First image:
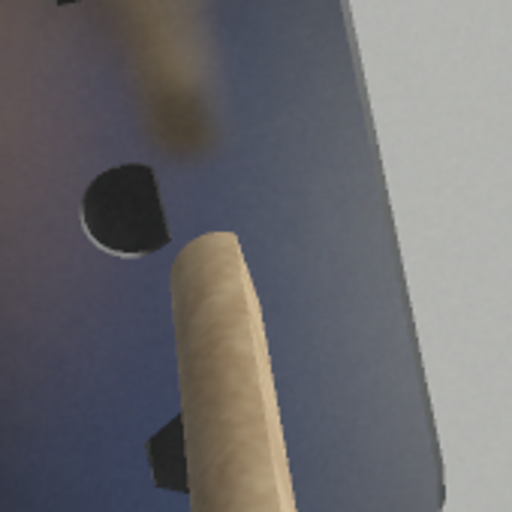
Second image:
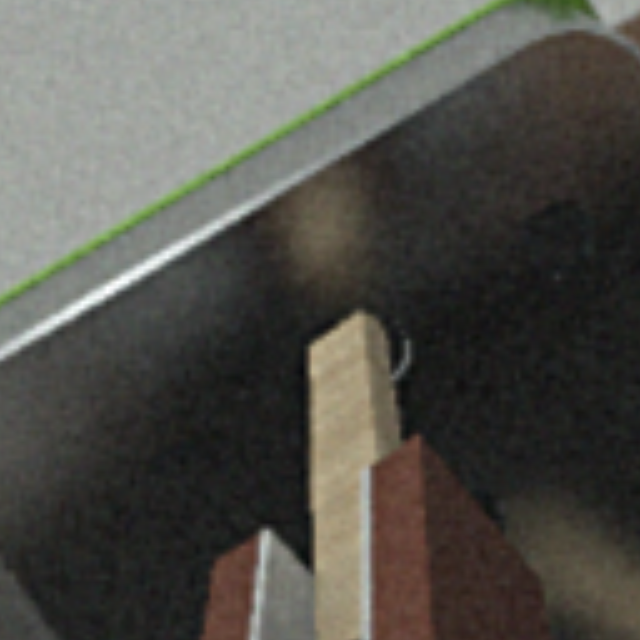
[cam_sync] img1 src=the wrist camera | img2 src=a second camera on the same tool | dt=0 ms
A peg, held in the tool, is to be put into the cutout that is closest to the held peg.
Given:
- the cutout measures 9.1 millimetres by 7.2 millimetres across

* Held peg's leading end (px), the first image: (220, 277)
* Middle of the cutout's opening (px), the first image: (132, 210)
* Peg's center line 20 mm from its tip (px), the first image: (236, 392)
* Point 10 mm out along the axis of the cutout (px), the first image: (138, 259)
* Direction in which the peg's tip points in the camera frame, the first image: [-0.10, -0.30, 0.95]
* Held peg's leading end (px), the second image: (348, 345)
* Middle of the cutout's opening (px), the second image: (370, 349)
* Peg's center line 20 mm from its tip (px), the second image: (353, 410)
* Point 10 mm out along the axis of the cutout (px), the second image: (375, 374)
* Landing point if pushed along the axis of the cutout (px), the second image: (343, 305)
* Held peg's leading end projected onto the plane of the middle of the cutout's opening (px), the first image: (202, 194)
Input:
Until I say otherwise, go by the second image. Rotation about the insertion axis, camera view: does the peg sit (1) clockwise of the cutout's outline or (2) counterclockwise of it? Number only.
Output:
2
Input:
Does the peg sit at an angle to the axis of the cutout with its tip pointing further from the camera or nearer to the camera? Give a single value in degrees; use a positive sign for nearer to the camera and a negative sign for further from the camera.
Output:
2
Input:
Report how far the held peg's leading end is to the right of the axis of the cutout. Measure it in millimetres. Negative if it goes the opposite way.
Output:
-2.6
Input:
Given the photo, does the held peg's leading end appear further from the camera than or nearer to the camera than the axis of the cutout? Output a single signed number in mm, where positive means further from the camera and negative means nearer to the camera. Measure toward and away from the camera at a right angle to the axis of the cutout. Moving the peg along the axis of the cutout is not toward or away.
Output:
-6.3
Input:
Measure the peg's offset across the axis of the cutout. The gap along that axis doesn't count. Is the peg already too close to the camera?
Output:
Yes
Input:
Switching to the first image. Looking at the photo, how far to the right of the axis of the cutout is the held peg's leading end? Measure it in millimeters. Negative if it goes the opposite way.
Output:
6.8
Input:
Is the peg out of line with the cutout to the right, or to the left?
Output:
right
